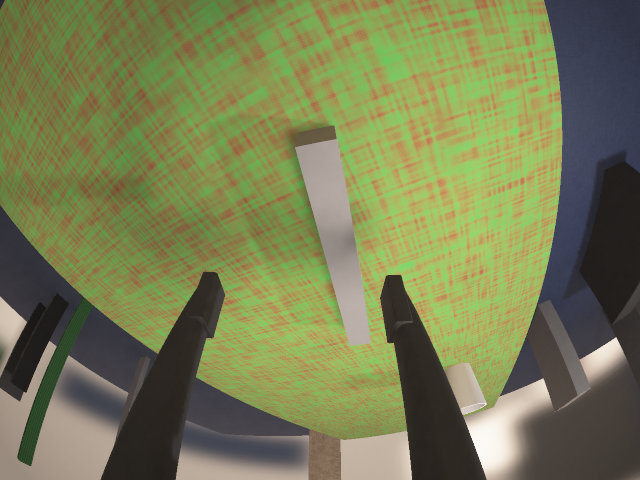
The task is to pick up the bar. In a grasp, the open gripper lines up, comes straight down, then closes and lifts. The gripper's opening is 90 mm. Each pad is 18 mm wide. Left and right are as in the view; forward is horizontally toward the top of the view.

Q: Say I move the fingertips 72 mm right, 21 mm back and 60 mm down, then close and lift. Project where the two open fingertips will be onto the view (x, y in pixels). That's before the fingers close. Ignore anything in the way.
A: [342, 243] and [451, 244]

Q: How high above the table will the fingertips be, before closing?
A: 16 mm

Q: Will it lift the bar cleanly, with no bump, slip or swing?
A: No

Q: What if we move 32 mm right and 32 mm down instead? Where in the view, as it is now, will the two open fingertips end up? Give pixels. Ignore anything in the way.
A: [283, 246] and [422, 247]

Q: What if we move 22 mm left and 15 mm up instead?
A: [180, 301] and [344, 309]

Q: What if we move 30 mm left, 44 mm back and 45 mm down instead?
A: [214, 276] and [326, 279]

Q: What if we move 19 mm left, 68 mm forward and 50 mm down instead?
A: [193, 139] and [348, 133]

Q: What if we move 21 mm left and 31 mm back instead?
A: [204, 312] and [341, 318]

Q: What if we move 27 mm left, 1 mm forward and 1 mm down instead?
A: [180, 279] and [333, 285]

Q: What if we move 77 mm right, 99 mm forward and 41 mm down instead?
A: [364, 79] and [517, 106]

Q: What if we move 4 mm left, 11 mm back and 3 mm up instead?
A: [218, 299] and [373, 303]
